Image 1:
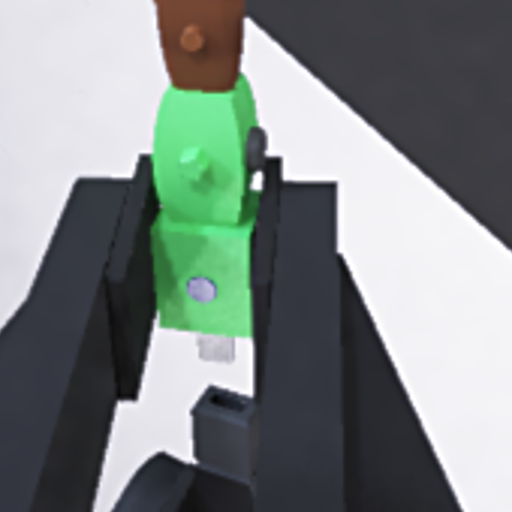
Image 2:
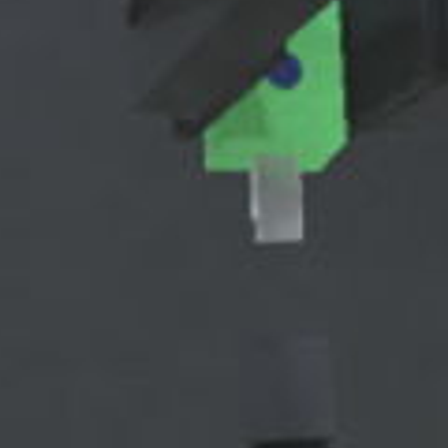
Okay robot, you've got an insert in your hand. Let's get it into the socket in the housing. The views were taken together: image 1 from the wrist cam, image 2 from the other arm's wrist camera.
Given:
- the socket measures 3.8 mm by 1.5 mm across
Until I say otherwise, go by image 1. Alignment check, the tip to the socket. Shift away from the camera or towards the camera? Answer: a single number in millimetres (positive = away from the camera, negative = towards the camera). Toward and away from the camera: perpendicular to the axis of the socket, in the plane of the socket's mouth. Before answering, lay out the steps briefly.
Image 1: tip at (217, 358), socket at (228, 402)
Image 2: tip at (278, 240), socket at (283, 343)
Let g be the gap along the axis, d the offset away from image 1's camera, and s the offset to the right in image 1
s ≈ -0.9 mm
In image 1 it looks 4.2 mm out along the axis: 0.73 g + 0.68 d = 4.2
In image 2 it looks 7.5 mm out along the axis: 0.99 g - 0.13 d - 0.07 s = 7.5
Solving: g = 7.3 mm, d = -1.7 mm
Final answer: 1.7
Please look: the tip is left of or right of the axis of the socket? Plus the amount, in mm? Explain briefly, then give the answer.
Tip at (217, 358), socket at (228, 402)
Gap along the axis ≈ 7.3 mm
Pushed straight in, it lands at (219, 414)
Its miss has a component of 9.1 px left
Scale that way ≈ 9.96 px/mm
Offset = 9.1 / 9.96 = 0.9 mm
Final answer: 0.9 mm left
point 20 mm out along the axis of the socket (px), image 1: (221, 240)
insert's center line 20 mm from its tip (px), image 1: (208, 183)
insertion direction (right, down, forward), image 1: [0.01, 0.86, 0.51]
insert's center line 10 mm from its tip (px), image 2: (271, 106)
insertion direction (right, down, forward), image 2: [0.06, 1.00, -0.08]
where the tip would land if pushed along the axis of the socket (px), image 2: (283, 339)
